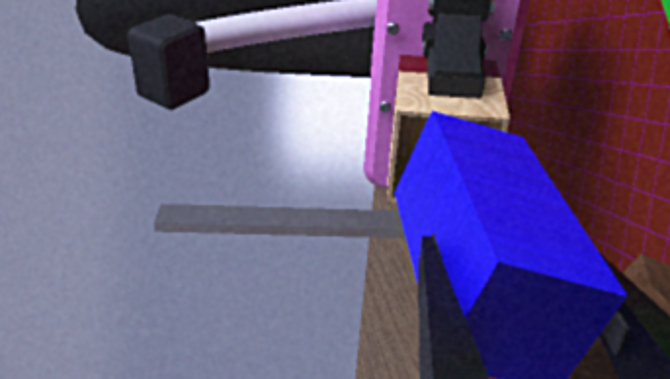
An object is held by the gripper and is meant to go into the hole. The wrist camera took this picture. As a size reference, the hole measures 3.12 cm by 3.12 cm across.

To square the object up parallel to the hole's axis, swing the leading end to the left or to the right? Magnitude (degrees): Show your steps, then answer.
Leading end at (457, 165)
50 mm back along its center line: (502, 269)
If it were straight, that would be at (466, 279)
The difference has a component of 36.3 px to the right
At about 4.63 px/mm, that's 36.3 / 4.63 = 7.8 mm
Its back end leans asin(7.8 / 50) = 9° that way, so its leading end points to the left
So: Right, 9 deg

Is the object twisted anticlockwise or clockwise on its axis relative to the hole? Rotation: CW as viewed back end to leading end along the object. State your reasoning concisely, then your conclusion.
Across its leading end, its midline runs from (412, 152) to (500, 178)
Matched to the hole, that would run from (409, 165) to (504, 166)
So it's rolled about 17° clockwise
So: Clockwise

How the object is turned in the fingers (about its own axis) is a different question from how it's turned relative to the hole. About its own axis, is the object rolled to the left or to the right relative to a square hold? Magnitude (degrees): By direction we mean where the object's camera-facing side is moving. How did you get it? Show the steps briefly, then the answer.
Across its leading end, its midline runs from (412, 152) to (500, 178)
Square in the fingers, that would run from (409, 165) to (504, 166)
So it's rolled about 17° to the right
So: Right, 17 deg

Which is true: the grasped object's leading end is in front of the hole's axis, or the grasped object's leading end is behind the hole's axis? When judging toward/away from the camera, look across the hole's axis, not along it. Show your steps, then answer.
Leading end at (457, 165), hole at (444, 162)
Gap along the axis ≈ 23.2 mm
Pushed straight in, it lands at (453, 127)
Its miss has a component of 34.1 px toward the viewer
Scale that way ≈ 2.76 px/mm
Offset = 34.1 / 2.76 = 12.4 mm
So: In front

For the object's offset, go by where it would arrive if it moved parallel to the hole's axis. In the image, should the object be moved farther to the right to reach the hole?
No

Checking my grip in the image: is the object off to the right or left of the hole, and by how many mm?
Right, 3.6 mm

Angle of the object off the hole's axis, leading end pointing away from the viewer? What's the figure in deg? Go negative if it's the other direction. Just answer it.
+2

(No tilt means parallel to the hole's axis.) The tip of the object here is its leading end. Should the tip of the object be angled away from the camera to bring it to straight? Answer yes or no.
no

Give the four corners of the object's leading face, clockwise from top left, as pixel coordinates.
(432, 110), (522, 137), (479, 216), (394, 192)

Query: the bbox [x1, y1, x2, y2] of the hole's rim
[391, 115, 503, 206]

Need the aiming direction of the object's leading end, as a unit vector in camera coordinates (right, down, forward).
[0.02, -0.53, 0.85]

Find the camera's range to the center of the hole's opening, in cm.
22.9 cm
